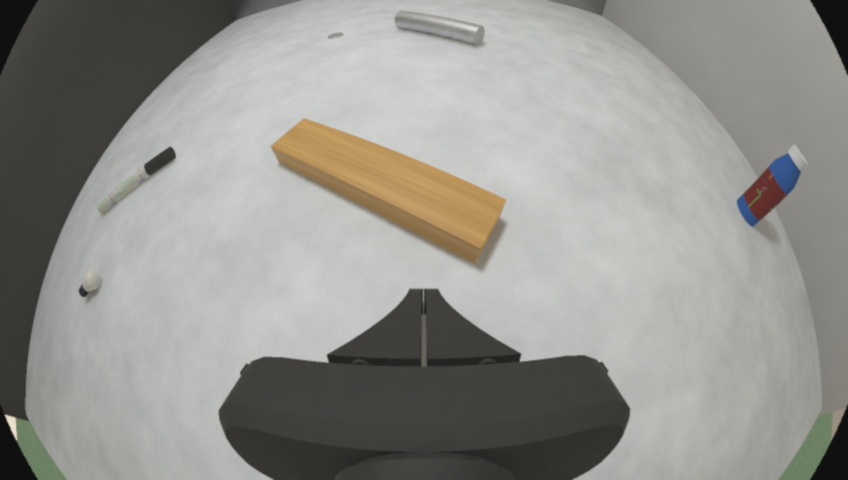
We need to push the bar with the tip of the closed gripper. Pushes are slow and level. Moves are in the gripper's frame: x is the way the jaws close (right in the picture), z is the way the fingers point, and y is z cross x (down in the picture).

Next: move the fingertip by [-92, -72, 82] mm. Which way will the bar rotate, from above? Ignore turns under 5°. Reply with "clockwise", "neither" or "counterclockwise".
clockwise

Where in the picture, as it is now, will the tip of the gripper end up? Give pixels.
[303, 151]
